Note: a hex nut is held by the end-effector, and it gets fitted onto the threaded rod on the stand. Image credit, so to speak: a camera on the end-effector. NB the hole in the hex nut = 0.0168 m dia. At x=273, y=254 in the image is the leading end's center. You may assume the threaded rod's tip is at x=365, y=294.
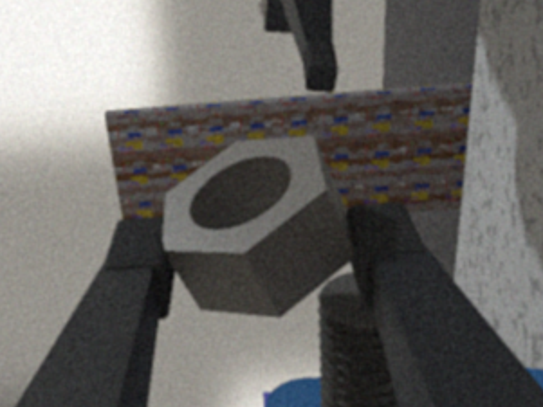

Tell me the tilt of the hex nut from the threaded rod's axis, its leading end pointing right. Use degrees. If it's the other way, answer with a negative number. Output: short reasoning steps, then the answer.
Leading end at x=273, y=254
10 mm back along its center line: x=248, y=209
If it were straight, that would be at x=270, y=199
The difference has a component of 21.1 px left
At about 6.49 px/mm, that's 21.1 / 6.49 = 3.3 mm
Its tail end leans asin(3.3 / 10) = 19° that way, so its leading end points right
Answer: 19
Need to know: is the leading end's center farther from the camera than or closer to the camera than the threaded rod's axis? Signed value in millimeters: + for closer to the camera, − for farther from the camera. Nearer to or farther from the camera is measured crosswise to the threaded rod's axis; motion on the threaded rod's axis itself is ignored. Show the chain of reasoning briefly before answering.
Leading end at x=273, y=254, threaded rod at x=365, y=294
Gap along the axis ≈ 9.9 mm
Pushed straight on, it lands at x=276, y=305
Its miss has a component of 10.2 px closer to the camera
Scale that way ≈ 3.47 px/mm
Offset = 10.2 / 3.47 = 2.9 mm
Answer: 2.9
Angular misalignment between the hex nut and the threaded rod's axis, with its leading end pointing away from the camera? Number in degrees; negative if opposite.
10
